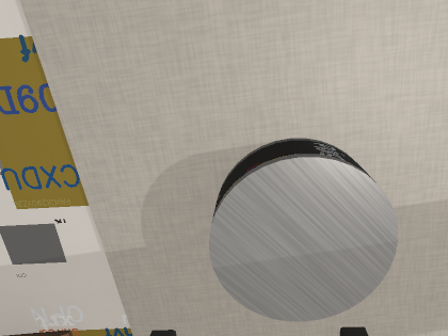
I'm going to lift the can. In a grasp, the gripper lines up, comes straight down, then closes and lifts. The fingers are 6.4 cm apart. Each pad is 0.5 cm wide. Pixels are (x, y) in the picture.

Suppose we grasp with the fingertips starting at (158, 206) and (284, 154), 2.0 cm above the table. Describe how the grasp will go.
A finger hits the can on the way in.
